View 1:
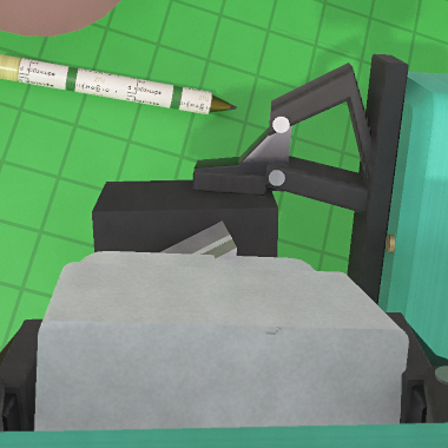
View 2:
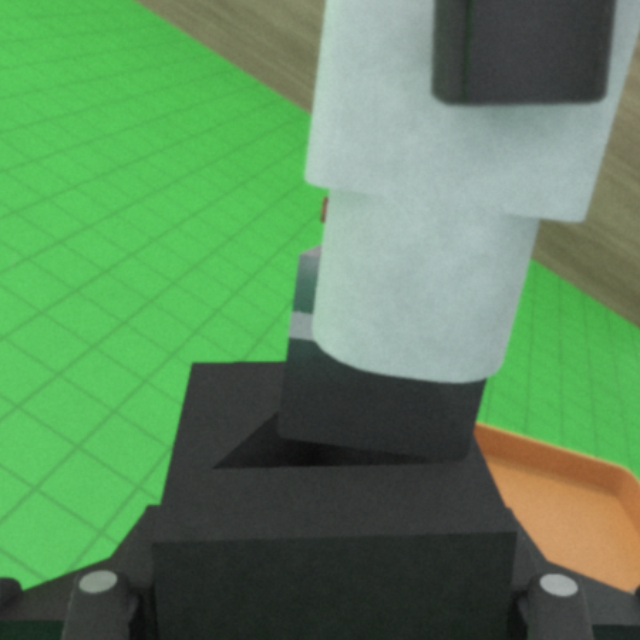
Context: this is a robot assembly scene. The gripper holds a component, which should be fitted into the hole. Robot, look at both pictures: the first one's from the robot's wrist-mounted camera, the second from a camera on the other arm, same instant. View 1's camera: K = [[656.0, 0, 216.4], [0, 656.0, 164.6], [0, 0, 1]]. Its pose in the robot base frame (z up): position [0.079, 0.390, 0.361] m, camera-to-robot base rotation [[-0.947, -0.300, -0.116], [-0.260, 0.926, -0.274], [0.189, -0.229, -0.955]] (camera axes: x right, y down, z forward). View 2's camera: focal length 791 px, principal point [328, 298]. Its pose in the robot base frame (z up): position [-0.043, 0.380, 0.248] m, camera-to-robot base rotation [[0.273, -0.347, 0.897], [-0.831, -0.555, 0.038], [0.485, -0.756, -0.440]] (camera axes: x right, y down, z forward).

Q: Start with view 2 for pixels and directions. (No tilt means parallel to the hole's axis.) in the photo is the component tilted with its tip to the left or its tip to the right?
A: left
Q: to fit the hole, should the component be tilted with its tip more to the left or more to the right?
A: right
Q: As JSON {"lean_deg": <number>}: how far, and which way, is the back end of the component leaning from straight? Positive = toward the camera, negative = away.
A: {"lean_deg": 4}
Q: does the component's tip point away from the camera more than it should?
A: yes
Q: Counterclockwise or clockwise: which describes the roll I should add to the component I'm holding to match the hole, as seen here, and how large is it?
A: Counterclockwise, 5°.
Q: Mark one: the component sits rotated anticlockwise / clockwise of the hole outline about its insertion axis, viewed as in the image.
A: clockwise
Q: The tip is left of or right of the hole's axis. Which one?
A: right
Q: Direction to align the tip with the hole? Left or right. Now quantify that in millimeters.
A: 7 mm left
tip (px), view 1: [189, 267]
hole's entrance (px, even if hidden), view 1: [187, 286]
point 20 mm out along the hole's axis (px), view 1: [186, 322]
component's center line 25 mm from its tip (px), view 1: [197, 299]
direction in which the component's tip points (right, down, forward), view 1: [-0.12, -0.14, 0.98]
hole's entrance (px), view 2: [325, 431]
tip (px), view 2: [370, 420]
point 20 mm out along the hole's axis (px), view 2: [326, 307]
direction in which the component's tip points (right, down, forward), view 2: [-0.13, 0.89, 0.43]
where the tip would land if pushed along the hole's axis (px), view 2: [369, 433]
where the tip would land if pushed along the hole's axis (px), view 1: [189, 264]
